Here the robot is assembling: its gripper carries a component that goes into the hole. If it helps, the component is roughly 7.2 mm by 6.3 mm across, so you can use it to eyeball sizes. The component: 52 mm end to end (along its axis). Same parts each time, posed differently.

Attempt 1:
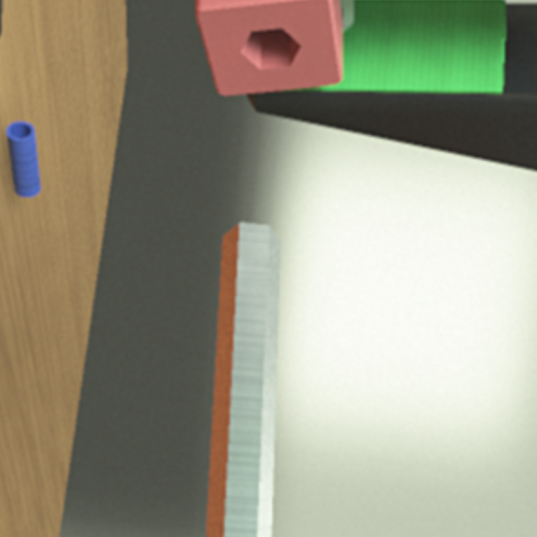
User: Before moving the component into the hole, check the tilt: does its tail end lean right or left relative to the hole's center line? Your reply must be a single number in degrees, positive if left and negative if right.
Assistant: +0.2
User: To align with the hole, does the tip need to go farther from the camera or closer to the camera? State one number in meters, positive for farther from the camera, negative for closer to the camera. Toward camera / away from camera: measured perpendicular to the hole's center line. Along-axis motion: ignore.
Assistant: -0.001
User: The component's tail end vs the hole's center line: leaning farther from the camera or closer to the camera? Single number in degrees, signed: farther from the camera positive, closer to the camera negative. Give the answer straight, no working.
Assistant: -0.7

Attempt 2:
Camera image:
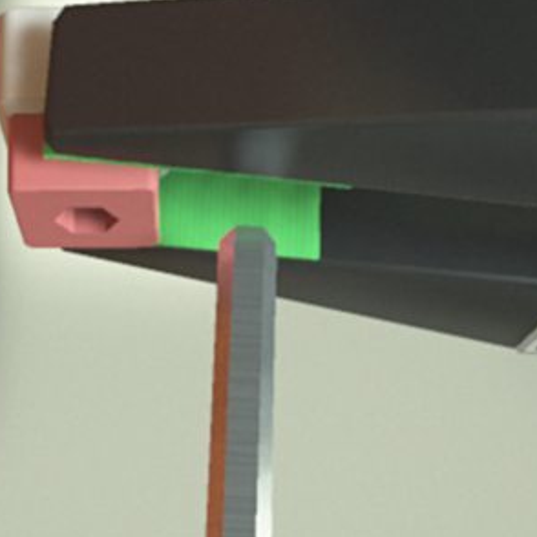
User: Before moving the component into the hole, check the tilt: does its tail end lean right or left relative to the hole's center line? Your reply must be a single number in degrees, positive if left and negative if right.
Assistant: +4.2
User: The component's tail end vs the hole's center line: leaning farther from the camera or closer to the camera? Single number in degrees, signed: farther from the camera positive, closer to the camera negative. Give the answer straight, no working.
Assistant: -10.4

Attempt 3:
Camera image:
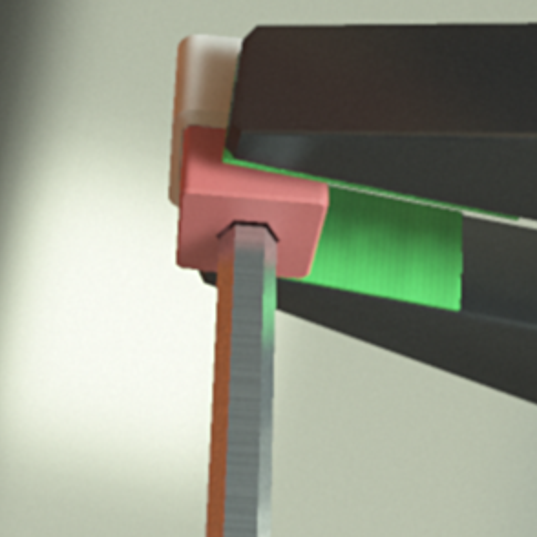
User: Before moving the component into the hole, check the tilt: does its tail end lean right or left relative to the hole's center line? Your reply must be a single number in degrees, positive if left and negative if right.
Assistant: 0.0
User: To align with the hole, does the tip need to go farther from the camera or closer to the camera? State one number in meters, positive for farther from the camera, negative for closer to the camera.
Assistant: 0.000
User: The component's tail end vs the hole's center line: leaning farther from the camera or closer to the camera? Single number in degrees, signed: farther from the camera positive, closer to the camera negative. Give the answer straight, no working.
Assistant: 0.0
